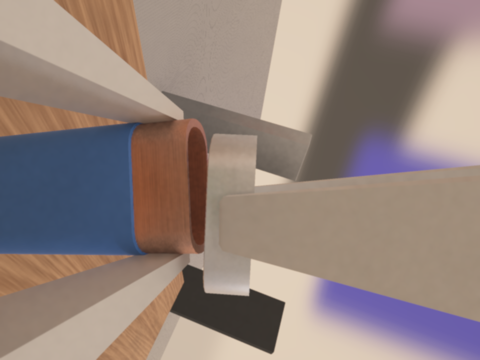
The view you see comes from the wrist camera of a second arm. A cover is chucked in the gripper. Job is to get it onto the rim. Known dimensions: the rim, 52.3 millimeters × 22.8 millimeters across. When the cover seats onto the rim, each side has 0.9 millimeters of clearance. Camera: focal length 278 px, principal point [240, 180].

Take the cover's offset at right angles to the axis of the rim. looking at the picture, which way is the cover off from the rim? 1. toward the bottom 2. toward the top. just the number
1

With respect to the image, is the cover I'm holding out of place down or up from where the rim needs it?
down

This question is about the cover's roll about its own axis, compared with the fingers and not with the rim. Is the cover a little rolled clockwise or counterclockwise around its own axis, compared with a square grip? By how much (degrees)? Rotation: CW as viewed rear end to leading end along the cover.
1 degree clockwise

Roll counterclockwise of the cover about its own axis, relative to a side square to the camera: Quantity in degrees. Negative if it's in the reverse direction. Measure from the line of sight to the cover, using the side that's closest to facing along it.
+10

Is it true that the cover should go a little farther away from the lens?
Yes

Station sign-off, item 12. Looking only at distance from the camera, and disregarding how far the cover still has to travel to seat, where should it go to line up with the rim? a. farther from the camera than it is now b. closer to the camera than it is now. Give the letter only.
a

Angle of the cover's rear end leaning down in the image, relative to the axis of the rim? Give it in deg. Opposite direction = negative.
+5

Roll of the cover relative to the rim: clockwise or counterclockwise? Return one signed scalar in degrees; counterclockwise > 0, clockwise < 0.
+3

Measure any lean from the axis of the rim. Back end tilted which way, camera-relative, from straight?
Away from the camera.
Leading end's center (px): [211, 212]
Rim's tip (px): [199, 185]
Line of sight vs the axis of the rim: 69 degrees
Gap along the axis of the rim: 0.006 m
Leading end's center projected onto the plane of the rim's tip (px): [196, 212]
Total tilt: 11 degrees
